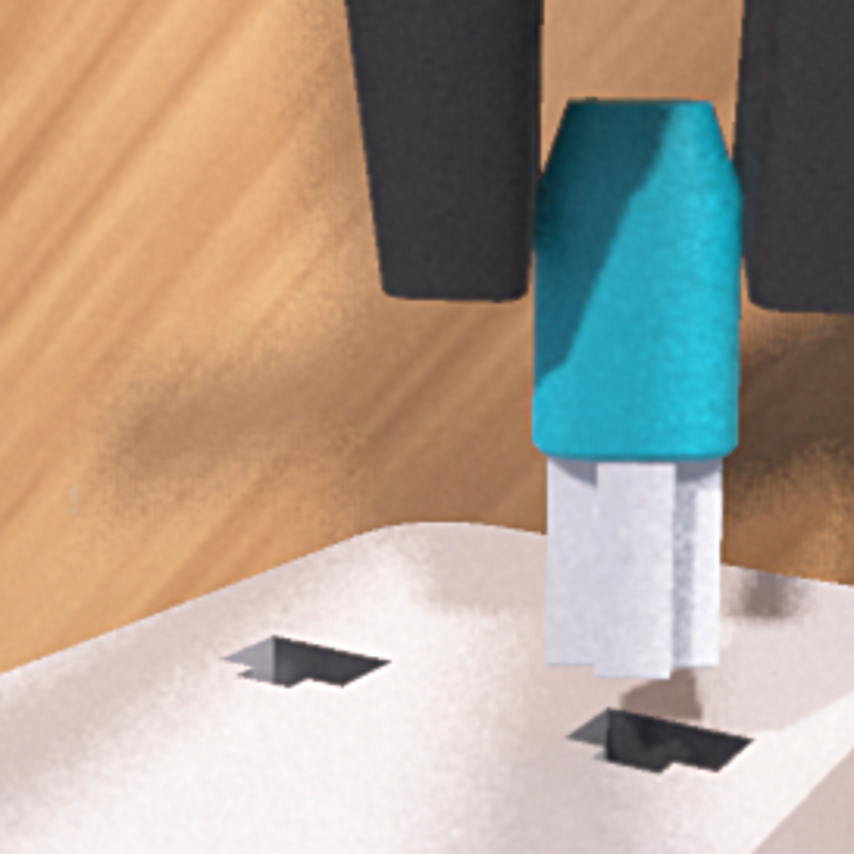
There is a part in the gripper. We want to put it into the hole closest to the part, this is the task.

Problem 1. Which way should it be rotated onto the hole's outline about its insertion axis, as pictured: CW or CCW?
CW

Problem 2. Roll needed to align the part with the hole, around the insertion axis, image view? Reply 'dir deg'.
cw 28

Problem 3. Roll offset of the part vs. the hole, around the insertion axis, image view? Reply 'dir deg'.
ccw 28

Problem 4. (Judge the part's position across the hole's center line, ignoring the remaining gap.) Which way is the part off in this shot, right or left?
It's off to the left.

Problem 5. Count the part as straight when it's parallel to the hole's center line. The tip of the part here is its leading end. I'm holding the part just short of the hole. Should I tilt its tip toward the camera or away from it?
Toward the camera.

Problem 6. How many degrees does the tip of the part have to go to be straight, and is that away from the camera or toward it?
2°, toward the camera

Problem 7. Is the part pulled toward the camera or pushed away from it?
pulled

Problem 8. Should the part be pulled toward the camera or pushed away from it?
pushed

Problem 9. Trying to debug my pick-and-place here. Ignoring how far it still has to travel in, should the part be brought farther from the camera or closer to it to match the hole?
Farther
